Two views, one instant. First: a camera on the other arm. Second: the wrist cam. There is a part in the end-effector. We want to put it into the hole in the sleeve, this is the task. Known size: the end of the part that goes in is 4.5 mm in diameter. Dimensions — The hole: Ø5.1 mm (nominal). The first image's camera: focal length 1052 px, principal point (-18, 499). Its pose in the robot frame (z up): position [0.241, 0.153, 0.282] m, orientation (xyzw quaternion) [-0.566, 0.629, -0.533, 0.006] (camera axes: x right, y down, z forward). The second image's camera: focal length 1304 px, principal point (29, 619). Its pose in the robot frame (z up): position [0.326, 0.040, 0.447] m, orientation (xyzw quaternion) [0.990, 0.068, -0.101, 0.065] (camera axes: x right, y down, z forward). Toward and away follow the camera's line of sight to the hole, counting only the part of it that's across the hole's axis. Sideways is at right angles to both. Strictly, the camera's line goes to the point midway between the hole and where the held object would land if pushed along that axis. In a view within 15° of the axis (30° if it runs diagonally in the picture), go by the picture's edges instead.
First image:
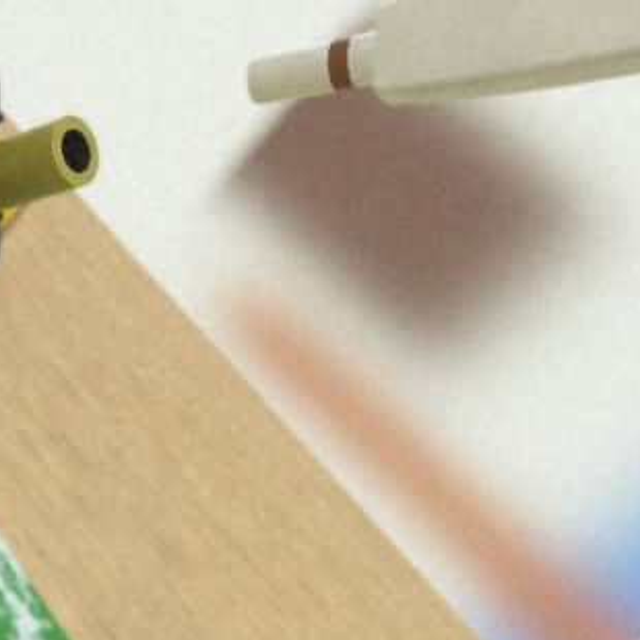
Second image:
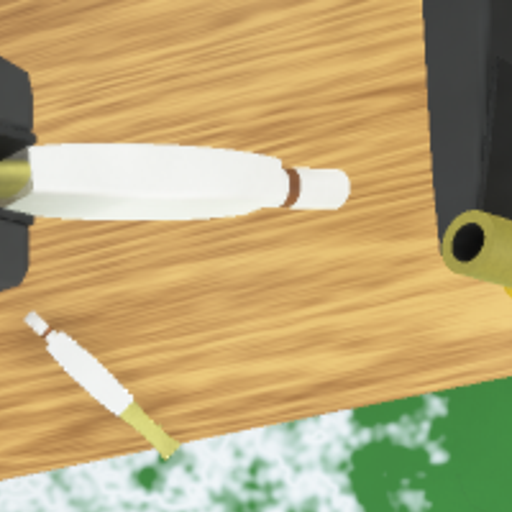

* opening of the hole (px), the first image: (76, 151)
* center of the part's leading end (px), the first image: (255, 81)
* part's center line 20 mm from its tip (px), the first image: (473, 38)
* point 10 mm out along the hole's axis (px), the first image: (143, 128)
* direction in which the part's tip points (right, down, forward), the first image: [-0.79, -0.05, 0.61]
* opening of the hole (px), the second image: (467, 242)
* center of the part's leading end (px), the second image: (336, 189)
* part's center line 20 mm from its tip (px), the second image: (208, 185)
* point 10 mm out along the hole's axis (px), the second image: (418, 228)
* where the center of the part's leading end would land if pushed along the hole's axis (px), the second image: (468, 229)
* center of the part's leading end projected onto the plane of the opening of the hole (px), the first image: (66, 146)
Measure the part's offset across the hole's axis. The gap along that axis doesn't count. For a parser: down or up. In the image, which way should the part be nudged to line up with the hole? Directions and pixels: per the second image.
down
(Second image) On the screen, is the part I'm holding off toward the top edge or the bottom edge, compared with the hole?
top
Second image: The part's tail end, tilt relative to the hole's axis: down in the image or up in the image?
down
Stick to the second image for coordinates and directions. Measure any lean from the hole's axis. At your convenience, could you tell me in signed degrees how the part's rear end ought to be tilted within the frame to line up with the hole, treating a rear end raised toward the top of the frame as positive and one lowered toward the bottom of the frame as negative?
+10°
